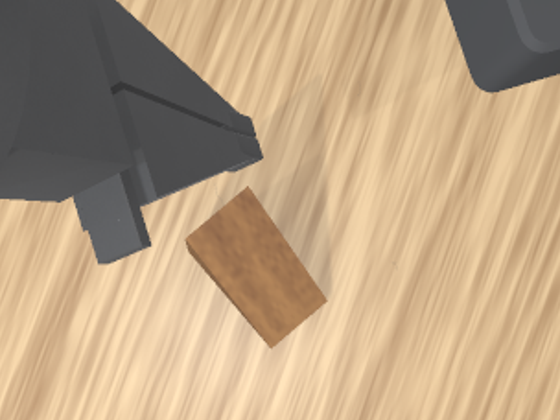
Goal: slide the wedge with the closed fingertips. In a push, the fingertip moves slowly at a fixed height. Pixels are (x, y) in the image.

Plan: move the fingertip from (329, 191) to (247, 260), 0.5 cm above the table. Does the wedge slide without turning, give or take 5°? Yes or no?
Yes
